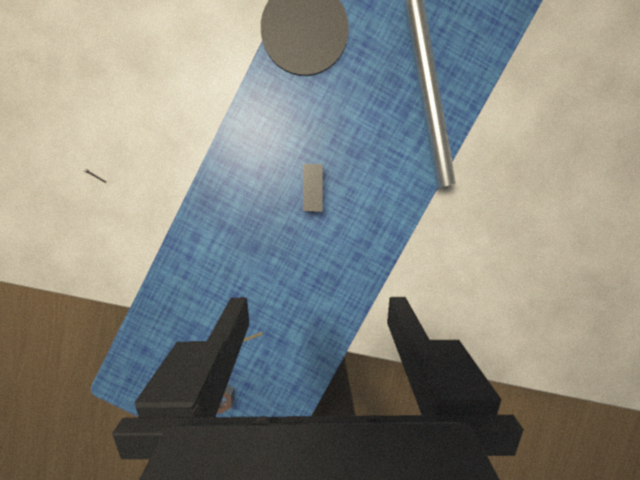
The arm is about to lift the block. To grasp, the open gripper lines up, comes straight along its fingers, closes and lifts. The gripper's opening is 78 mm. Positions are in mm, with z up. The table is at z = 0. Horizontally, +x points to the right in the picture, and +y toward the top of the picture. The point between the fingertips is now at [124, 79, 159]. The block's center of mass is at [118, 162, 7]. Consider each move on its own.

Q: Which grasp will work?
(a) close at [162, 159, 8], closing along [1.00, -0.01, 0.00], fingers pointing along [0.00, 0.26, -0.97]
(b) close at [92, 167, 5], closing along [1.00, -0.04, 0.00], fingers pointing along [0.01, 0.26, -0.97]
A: (b)

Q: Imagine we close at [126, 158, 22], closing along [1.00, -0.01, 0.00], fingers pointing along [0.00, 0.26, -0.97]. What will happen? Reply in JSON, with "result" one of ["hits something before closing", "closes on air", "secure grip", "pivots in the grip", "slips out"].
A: {"result": "closes on air"}

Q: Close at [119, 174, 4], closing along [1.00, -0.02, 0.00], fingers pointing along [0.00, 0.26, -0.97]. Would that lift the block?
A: Yes

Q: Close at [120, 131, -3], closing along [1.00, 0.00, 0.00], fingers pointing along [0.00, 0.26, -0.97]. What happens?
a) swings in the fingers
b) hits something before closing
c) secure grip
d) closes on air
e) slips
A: b

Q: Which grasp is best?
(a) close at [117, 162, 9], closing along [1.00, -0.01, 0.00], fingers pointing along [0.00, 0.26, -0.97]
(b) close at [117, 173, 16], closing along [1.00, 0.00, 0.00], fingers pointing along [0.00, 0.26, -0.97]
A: (a)
